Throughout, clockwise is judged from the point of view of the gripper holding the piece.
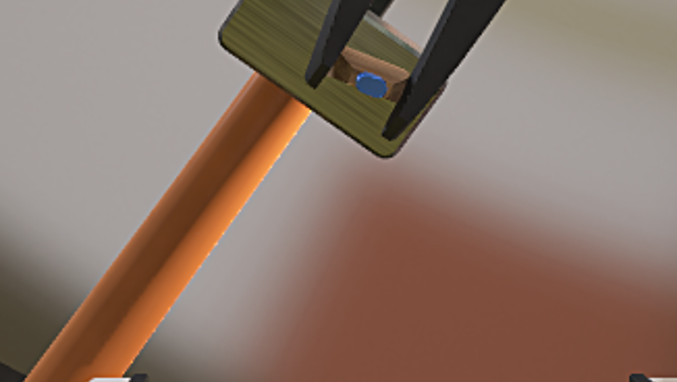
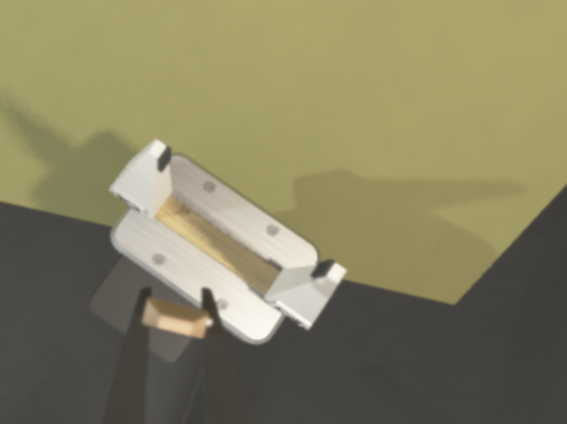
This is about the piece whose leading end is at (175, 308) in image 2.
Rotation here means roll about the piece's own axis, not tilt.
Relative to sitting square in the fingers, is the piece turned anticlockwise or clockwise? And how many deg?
clockwise, 13°
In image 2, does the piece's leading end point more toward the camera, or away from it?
away
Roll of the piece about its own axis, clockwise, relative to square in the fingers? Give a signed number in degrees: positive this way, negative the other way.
13
